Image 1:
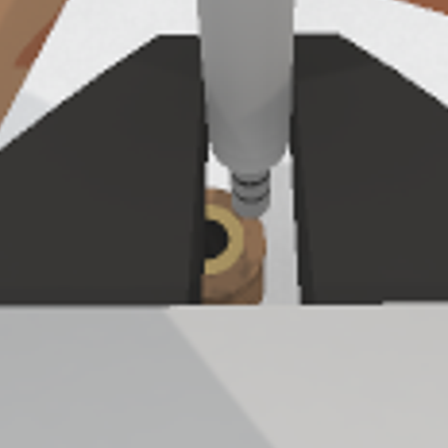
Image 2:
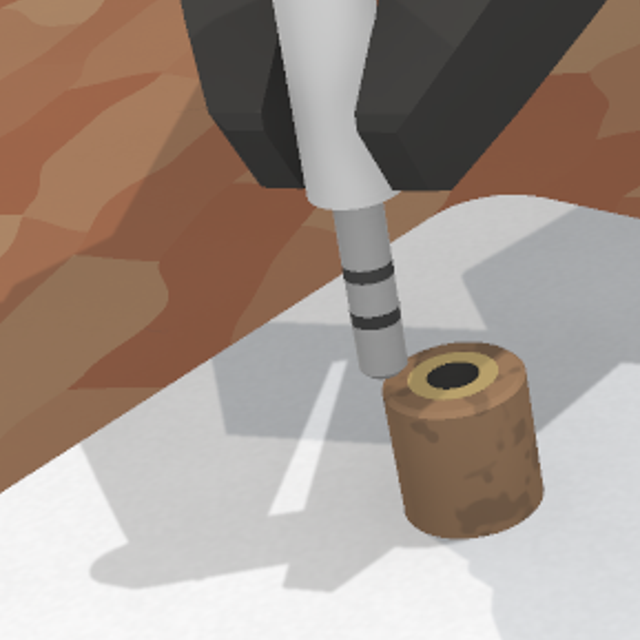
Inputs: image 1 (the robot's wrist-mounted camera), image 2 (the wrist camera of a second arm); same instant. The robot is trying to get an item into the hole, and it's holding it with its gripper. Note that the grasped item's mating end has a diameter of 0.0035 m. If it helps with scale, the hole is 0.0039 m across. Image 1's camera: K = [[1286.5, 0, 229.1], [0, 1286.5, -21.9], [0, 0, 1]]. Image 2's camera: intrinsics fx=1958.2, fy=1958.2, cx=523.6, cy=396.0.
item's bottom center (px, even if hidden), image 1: (251, 202)
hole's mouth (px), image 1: (207, 239)
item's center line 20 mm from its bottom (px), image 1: (248, 103)
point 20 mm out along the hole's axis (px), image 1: (200, 138)
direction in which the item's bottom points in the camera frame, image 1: [0.02, 0.53, 0.85]
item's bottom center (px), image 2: (384, 370)
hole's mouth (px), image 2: (453, 375)
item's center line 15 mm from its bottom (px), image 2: (353, 176)
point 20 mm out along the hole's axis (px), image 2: (409, 119)
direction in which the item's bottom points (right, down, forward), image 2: [0.11, 0.87, 0.49]
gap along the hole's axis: 1.8 mm
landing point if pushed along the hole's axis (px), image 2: (388, 392)
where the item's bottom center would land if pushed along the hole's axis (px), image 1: (251, 210)
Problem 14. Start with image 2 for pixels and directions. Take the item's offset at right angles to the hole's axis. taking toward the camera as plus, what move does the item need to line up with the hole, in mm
-0.8 mm
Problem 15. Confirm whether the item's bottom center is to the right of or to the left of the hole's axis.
left
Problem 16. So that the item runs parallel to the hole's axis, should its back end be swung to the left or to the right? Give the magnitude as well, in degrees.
1° left
